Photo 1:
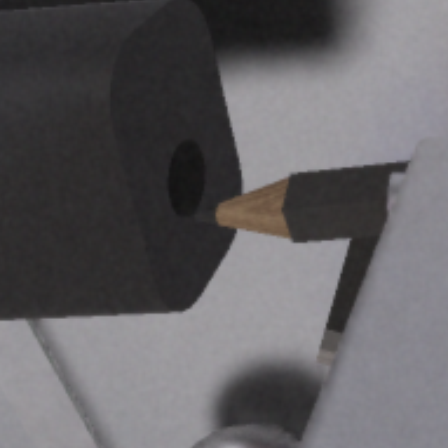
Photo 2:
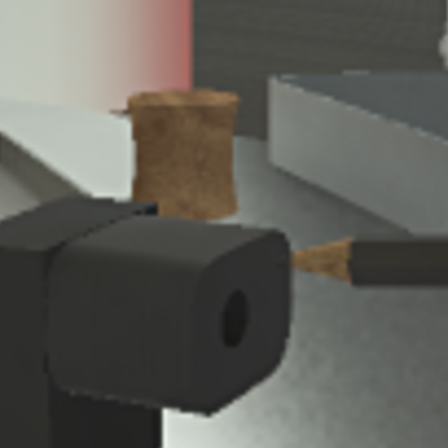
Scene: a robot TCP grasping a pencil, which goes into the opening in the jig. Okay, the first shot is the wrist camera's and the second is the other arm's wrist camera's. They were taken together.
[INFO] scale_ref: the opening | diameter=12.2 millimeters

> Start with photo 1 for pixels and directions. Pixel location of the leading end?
(197,216)
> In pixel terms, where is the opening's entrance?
(187,178)
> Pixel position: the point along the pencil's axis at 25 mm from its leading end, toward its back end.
(356,201)
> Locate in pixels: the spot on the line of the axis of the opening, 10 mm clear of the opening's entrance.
(247,174)
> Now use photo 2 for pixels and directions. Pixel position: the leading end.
(274,260)
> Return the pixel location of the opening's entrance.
(234,319)
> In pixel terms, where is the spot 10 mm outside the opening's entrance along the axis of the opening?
(280,326)
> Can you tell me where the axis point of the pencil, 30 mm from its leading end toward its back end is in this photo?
(422,261)
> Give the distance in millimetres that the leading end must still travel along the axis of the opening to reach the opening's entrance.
8 mm
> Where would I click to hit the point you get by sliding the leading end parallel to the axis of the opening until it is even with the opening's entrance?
(238,255)
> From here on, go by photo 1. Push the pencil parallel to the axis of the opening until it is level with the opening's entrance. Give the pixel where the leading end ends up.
(146,219)
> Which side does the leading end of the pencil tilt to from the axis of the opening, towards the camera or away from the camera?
Away
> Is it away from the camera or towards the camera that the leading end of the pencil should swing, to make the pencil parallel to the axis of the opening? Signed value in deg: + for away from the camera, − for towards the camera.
-8.3
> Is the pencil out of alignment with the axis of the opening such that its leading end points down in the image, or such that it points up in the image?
Down
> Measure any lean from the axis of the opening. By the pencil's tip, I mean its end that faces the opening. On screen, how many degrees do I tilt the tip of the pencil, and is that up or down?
2.1°, up
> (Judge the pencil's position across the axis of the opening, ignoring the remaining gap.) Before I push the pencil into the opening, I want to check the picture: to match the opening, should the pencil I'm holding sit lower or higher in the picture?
higher
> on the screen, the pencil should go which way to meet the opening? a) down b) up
b
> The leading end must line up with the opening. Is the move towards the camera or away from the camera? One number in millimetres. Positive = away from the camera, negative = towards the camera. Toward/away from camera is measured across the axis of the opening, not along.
12
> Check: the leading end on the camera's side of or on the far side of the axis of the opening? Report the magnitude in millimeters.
Camera's side, 12 mm
